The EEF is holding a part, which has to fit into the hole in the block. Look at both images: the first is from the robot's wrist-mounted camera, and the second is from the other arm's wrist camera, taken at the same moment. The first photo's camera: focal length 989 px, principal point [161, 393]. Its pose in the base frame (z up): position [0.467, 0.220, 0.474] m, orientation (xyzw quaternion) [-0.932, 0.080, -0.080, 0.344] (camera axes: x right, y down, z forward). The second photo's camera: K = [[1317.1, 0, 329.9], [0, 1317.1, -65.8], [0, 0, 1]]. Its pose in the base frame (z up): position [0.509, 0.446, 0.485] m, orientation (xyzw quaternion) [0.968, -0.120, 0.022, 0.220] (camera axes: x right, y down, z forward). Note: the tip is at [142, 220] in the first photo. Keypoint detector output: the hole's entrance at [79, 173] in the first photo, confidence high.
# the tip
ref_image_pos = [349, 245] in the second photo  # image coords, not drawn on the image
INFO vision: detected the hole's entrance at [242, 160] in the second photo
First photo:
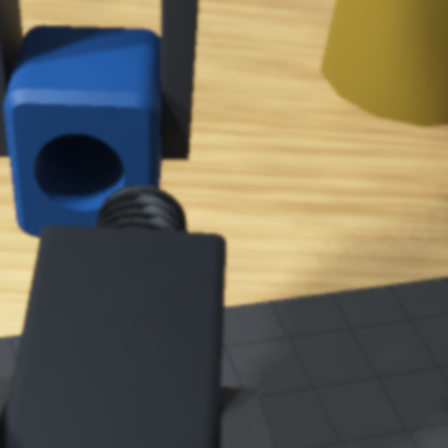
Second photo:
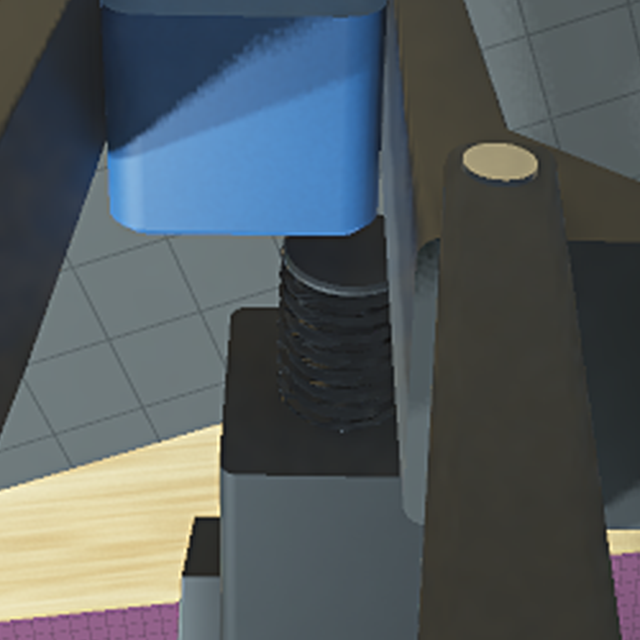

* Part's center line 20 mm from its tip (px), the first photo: [134, 298]
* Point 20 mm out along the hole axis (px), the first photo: [67, 242]
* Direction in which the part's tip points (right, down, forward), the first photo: [0.06, -0.73, 0.68]
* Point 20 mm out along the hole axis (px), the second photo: [242, 309]
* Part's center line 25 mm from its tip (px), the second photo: [340, 416]
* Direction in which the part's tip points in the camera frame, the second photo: [0.04, -0.92, -0.40]
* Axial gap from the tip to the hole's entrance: 12 mm
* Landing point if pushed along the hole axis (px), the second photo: [353, 156]
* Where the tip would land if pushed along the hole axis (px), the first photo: [146, 180]
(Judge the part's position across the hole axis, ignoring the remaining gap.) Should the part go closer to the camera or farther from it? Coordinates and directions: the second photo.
Closer
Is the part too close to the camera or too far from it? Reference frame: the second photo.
Too far
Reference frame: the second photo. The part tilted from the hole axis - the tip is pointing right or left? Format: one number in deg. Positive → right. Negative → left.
1
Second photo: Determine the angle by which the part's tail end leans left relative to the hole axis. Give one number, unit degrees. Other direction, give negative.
1
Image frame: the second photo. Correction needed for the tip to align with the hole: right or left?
Left
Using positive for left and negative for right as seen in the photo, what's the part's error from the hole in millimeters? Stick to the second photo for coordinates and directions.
-12 mm
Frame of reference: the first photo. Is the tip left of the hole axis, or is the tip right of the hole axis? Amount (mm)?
12 mm right
